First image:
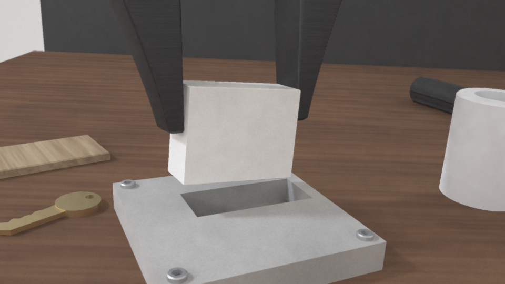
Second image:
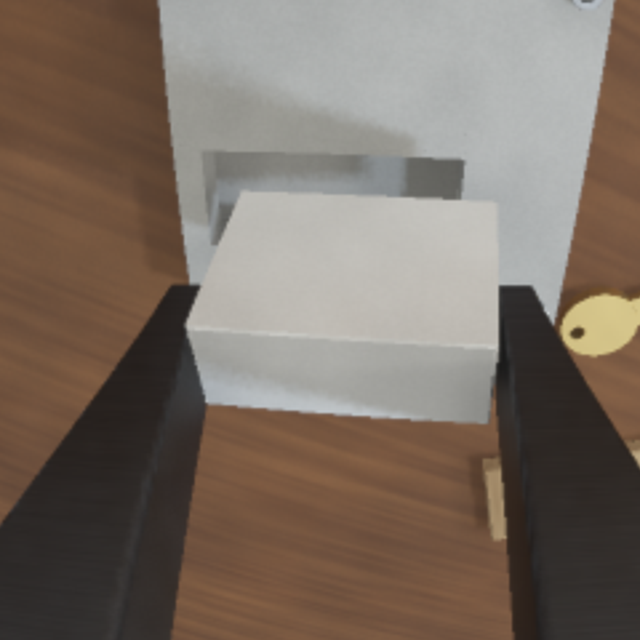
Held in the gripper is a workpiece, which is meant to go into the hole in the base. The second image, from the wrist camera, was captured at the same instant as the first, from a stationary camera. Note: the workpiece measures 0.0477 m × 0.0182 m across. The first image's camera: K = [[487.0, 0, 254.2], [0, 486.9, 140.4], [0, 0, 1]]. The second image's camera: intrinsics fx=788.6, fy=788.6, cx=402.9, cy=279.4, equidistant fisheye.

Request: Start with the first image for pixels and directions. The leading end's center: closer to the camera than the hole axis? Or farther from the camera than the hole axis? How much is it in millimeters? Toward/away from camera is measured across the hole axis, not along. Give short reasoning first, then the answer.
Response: The first image: leading end at (230, 175), hole at (246, 195)
The second image: leading end at (368, 233), hole at (331, 203)
Let g be the gap along the axis, d the offset away from the first image's camera, and s the offset to the right in the first image
s ≈ -7.2 mm
In the first image it looks 8.3 mm out along the axis: 0.91 g + 0.42 d + 0.01 s = 8.3
In the second image it looks 4.7 mm out along the axis: 0.52 g + 0.81 d - 0.25 s = 4.7
Solving: g = 10.7 mm, d = -3.3 mm
Answer: Closer, 3.3 mm
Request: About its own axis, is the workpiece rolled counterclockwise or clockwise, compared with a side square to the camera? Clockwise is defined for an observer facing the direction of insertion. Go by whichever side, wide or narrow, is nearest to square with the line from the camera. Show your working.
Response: Across its leading end, its midline runs from (176, 178) to (278, 171)
Square to the camera, that would run from (173, 170) to (286, 179)
So it's rolled about 27° counterclockwise
Answer: Counterclockwise
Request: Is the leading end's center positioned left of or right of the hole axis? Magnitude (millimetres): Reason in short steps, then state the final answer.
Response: Leading end at (230, 175), hole at (246, 195)
Gap along the axis ≈ 10.7 mm
Pushed straight in, it lands at (229, 198)
Its miss has a component of 17.0 px left
Scale that way ≈ 2.36 px/mm
Offset = 17.0 / 2.36 = 7.2 mm
Answer: Left, 7.2 mm
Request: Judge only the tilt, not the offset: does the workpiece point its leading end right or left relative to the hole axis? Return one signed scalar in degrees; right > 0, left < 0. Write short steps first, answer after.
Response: Leading end at (230, 175)
30 mm back along its center line: (236, 103)
If it were straight, that would be at (232, 104)
The difference has a component of 3.5 px right
At about 2.52 px/mm, that's 3.5 / 2.52 = 1.4 mm
Its tail end leans asin(1.4 / 30) = 3° that way, so its leading end points left
Answer: -3
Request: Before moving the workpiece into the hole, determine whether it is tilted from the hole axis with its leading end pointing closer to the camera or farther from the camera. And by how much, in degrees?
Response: Closer, 6 degrees
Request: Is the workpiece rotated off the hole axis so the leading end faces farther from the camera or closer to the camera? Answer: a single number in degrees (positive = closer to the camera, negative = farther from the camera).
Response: 6
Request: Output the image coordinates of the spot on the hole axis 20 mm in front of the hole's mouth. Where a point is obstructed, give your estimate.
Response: (248, 151)
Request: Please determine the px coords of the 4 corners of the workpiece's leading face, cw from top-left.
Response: (169, 172), (268, 166), (289, 177), (184, 185)
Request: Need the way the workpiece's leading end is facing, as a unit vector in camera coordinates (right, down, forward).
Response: [-0.09, 0.97, 0.22]
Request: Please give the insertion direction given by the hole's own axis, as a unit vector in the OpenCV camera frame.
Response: [-0.05, 0.95, 0.31]
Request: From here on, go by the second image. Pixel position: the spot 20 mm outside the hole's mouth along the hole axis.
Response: (323, 260)
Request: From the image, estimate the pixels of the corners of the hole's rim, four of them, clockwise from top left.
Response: (201, 150), (465, 159), (455, 254), (210, 245)
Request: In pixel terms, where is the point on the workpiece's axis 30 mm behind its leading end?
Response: (347, 345)
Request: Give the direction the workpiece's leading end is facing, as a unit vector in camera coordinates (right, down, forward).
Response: [0.09, -0.65, 0.76]
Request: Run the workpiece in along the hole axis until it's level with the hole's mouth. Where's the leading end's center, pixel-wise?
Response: (370, 204)
